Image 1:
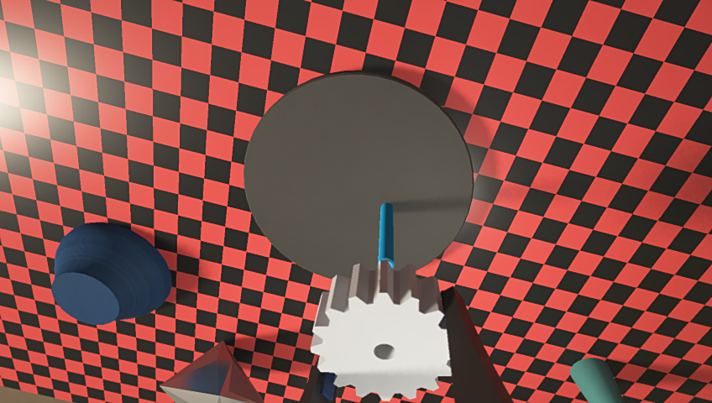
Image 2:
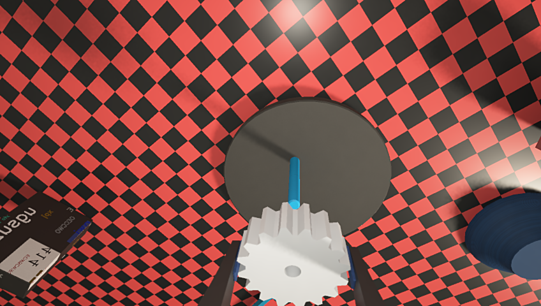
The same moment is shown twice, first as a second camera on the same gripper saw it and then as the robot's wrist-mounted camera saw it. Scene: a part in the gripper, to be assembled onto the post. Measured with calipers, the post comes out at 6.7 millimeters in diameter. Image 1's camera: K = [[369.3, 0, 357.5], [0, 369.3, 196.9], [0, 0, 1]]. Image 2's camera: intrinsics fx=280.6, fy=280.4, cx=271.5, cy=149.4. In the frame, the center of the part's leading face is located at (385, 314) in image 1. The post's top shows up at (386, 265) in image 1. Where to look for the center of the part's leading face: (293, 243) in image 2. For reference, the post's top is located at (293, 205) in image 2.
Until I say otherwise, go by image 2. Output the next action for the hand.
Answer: It's lined up and straight, so slide it straight on.
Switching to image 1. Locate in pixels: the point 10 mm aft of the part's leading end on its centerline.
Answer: (384, 337)
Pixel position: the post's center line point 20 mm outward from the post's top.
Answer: (385, 299)
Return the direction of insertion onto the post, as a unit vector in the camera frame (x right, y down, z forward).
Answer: [0.08, -0.44, 0.89]
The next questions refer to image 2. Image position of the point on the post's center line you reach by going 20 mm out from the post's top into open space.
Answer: (293, 231)
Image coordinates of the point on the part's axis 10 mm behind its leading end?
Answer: (292, 260)
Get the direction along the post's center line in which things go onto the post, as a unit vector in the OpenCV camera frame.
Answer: [0.08, -0.44, 0.89]
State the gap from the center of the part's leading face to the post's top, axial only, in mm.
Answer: 27.6
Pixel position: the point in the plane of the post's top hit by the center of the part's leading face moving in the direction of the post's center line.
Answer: (293, 205)
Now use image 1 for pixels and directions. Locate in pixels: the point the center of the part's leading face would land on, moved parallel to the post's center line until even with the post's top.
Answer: (386, 265)
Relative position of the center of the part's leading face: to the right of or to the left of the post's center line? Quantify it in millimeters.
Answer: 0.0 mm
